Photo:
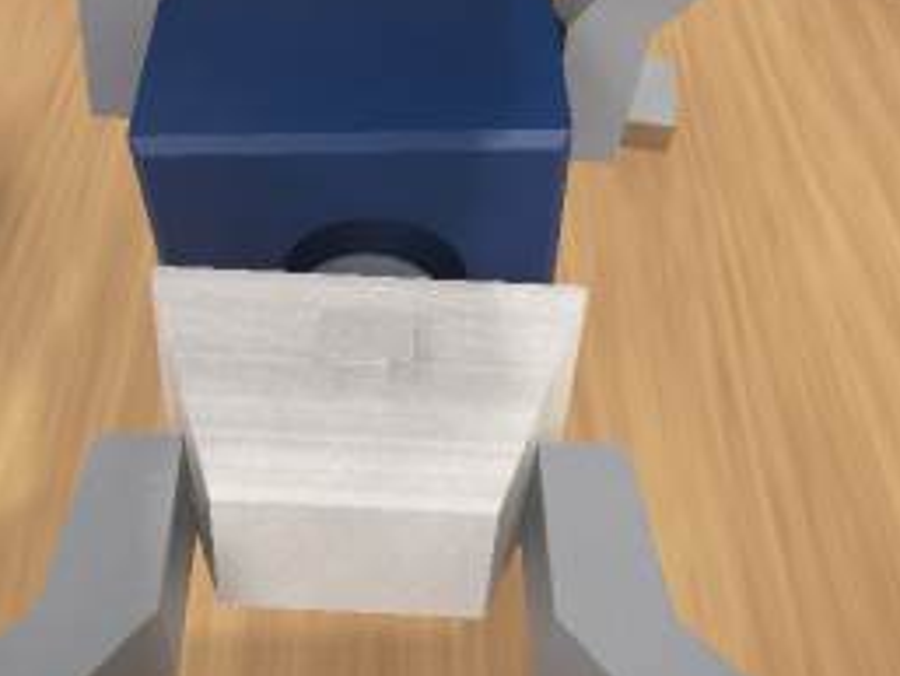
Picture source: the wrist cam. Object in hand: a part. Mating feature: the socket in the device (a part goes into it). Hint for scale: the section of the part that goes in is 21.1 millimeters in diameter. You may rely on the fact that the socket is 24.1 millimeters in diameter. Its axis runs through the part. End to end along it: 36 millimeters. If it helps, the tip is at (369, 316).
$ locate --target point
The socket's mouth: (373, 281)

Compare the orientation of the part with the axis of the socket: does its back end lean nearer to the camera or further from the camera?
nearer

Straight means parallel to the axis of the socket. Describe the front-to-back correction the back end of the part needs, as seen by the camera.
Leaning away from the camera

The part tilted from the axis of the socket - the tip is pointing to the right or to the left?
right

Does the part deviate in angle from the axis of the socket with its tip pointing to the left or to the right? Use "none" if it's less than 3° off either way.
none
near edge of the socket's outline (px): (374, 218)
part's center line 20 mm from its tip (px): (360, 437)
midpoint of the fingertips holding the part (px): (360, 482)
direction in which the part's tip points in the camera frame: [0.04, -0.58, 0.81]
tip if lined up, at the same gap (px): (373, 312)
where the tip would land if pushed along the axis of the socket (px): (370, 284)
